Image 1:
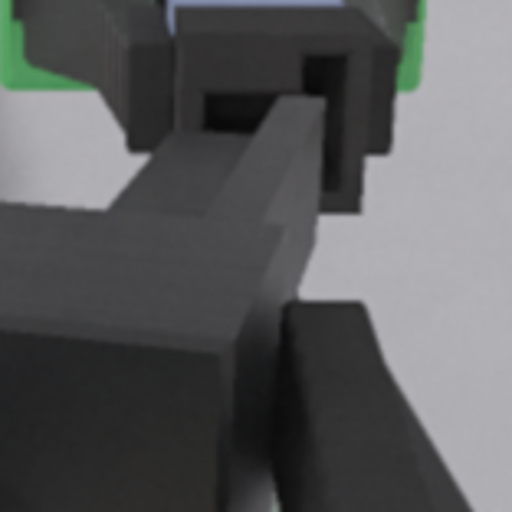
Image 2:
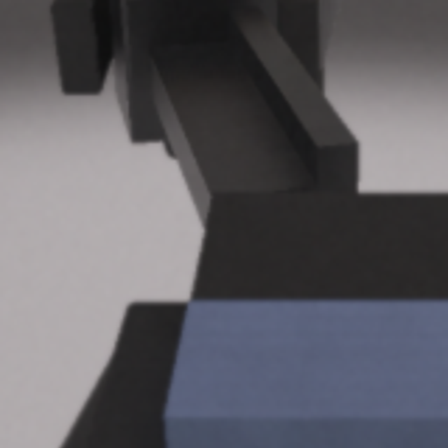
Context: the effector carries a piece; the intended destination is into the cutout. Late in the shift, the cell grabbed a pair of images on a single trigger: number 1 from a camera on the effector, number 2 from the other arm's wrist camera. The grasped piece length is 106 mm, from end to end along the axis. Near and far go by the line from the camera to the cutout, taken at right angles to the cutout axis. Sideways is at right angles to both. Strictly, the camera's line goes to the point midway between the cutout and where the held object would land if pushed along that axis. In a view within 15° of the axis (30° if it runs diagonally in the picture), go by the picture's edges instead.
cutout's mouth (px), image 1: [274, 125]
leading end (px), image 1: [245, 166]
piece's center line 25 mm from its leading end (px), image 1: [215, 215]
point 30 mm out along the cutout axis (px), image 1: [297, 174]
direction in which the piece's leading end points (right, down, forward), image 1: [0.28, -0.31, 0.91]
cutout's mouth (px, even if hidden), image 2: [333, 297]
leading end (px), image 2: [286, 219]
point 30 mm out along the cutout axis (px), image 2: [333, 205]
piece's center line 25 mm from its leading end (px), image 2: [253, 156]
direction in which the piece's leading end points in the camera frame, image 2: [0.25, 0.44, -0.86]
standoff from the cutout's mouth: 24.1 mm
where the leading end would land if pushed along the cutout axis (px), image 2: [280, 295]
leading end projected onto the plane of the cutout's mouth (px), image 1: [231, 127]
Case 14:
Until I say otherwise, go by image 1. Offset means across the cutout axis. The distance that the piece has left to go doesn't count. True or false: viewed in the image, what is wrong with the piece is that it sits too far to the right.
False
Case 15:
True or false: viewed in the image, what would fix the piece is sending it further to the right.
True
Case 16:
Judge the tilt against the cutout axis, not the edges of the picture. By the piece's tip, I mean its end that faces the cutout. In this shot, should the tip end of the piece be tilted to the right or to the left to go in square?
It should be tilted to the left.
